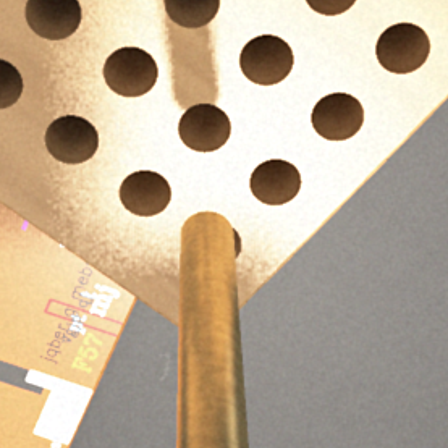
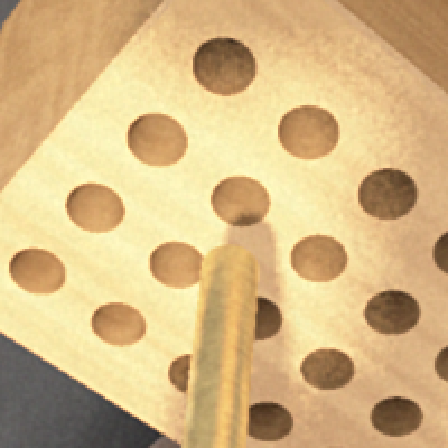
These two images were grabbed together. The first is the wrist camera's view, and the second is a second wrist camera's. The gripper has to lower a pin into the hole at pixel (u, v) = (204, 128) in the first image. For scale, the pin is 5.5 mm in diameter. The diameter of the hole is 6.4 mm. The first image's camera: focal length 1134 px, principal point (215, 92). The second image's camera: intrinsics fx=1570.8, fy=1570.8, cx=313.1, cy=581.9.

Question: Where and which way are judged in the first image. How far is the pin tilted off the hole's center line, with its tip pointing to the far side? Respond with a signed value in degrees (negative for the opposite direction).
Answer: 0
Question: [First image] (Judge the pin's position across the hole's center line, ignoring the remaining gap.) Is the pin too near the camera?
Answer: No
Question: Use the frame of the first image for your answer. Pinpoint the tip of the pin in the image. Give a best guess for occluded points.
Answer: (206, 231)
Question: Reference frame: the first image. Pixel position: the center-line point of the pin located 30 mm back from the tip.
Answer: (211, 415)
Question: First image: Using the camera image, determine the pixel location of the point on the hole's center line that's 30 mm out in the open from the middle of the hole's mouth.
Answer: (208, 259)
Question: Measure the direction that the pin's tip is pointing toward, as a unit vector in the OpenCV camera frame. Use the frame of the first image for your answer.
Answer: [-0.02, -0.37, 0.93]
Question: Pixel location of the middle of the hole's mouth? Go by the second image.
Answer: (240, 201)
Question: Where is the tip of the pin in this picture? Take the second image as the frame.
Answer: (230, 264)
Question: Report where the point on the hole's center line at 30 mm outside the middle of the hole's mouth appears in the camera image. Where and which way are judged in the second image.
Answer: (224, 386)
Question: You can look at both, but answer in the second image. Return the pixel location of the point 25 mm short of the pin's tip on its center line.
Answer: (214, 439)
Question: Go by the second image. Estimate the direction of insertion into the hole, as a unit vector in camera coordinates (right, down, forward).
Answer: [0.02, -0.74, 0.68]
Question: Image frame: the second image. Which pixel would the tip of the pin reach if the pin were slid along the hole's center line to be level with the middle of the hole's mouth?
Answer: (239, 166)
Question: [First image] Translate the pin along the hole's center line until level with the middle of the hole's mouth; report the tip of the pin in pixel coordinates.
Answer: (204, 161)
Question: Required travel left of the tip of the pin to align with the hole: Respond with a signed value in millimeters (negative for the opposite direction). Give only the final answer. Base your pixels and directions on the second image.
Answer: 0
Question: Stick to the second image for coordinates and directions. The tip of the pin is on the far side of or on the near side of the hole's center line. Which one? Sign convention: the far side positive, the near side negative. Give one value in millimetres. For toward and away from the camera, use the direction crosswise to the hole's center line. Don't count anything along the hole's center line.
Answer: -4
